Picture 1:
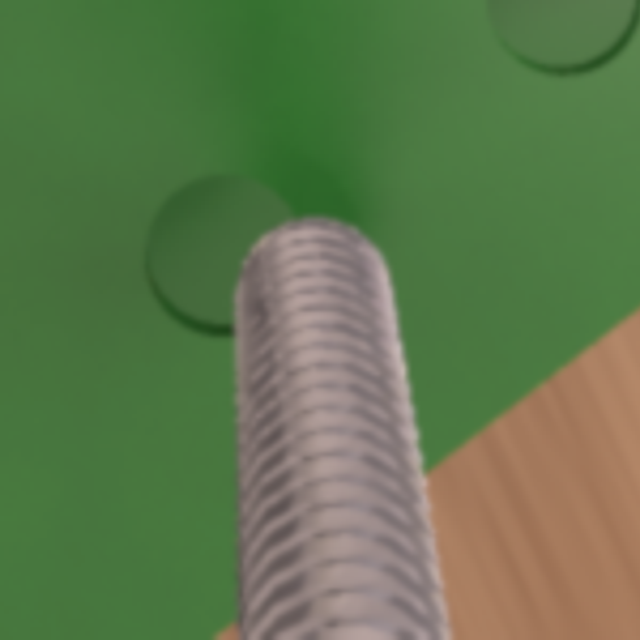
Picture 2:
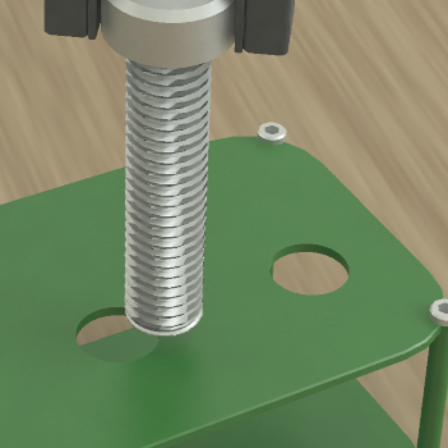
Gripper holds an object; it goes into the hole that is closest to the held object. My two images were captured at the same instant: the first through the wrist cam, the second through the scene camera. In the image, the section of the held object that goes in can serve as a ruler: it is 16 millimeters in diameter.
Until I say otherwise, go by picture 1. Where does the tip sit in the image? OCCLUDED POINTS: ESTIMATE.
(313, 290)

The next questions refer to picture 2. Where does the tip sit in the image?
(163, 311)

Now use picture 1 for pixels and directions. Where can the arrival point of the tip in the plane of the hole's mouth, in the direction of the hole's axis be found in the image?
(310, 251)

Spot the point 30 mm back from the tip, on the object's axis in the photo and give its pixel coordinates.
(333, 527)

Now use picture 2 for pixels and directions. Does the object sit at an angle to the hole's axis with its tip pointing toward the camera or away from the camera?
Away

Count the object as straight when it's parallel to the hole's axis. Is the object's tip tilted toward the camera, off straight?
No.

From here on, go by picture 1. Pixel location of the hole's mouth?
(224, 255)

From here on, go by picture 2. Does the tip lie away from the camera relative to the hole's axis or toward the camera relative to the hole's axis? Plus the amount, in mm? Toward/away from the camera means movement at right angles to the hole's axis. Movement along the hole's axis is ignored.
Toward, 1 mm

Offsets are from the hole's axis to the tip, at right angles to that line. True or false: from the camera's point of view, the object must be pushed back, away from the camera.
True

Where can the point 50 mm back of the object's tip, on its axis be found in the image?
(167, 112)

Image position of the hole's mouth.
(117, 334)

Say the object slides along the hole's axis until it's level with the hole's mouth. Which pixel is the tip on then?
(162, 338)

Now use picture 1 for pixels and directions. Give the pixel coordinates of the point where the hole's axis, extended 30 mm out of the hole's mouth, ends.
(221, 457)

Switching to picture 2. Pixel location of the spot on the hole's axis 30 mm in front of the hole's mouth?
(119, 216)

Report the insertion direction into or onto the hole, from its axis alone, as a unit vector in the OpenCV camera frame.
[-0.04, 0.81, 0.59]
